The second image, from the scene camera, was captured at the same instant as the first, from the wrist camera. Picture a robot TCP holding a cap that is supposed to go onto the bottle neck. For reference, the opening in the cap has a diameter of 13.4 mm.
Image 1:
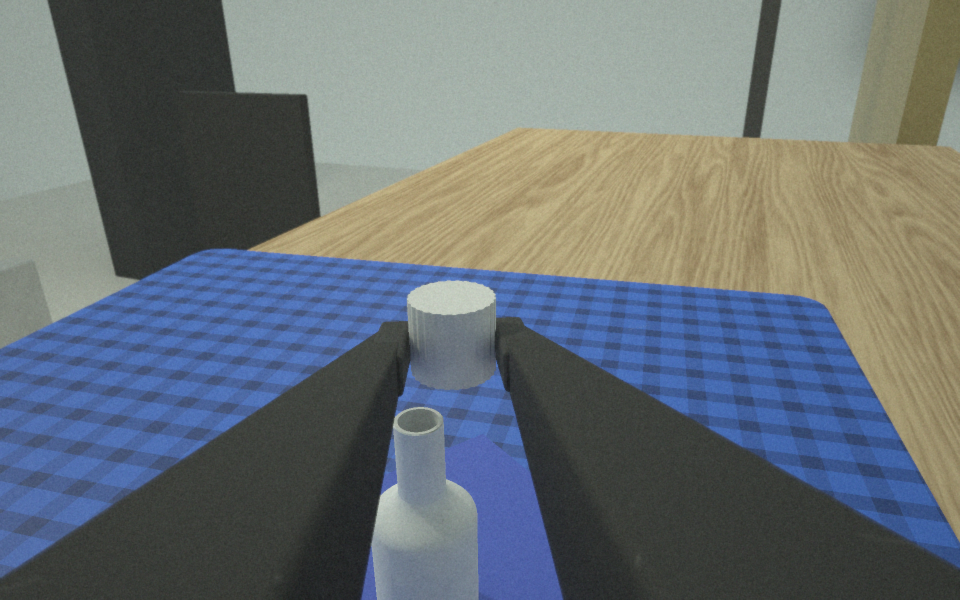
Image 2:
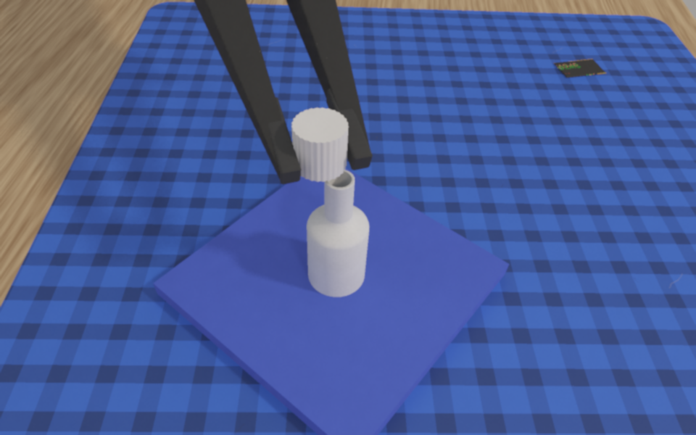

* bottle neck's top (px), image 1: (418, 420)
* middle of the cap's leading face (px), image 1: (453, 368)
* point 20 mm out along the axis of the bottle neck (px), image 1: (413, 341)
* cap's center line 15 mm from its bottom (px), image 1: (451, 306)
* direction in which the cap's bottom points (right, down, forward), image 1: [0.01, 0.92, 0.39]
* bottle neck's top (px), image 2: (339, 178)
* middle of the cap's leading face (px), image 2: (320, 163)
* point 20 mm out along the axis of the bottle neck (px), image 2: (341, 137)
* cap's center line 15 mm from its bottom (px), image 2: (320, 130)
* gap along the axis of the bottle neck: 1.19 cm
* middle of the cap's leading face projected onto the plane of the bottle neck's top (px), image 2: (320, 187)
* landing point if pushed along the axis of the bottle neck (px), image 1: (455, 413)
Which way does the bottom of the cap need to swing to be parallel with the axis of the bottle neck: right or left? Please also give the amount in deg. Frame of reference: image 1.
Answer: 0°
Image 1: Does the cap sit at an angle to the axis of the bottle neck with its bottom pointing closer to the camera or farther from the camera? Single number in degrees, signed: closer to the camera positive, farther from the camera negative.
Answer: 0
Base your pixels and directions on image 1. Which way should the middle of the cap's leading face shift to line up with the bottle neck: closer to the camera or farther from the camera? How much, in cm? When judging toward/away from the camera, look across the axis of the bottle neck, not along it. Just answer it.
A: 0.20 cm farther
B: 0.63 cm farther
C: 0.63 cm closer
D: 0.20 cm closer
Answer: D
